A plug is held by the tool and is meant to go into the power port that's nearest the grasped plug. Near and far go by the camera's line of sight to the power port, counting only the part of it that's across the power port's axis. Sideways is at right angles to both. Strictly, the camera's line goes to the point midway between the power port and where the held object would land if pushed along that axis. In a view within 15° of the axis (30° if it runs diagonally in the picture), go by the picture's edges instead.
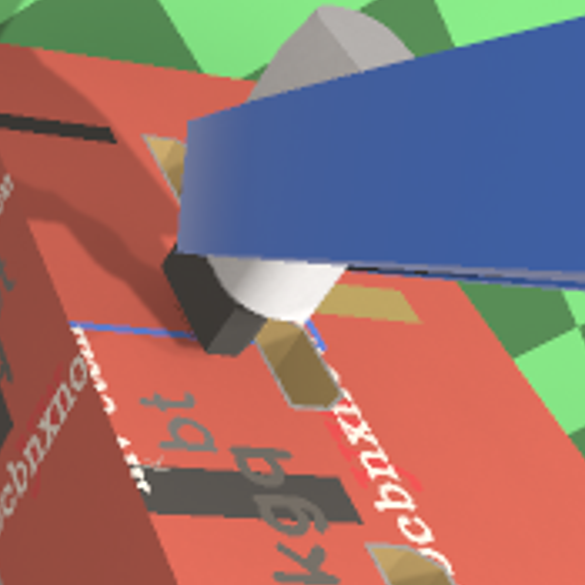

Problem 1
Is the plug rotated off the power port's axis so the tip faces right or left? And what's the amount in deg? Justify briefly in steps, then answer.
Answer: Tip at [206, 313]
30 mm back along its center line: [342, 113]
If it were straight, that would be at [329, 111]
The difference has a component of 11.4 px right
At about 9.84 px/mm, that's 11.4 / 9.84 = 1.2 mm
Its rear end leans asin(1.2 / 30) = 2° that way, so its tip points left
Answer: Left, 2°
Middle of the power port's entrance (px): [293, 359]
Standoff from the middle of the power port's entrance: 1.7 mm
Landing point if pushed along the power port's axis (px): [199, 323]
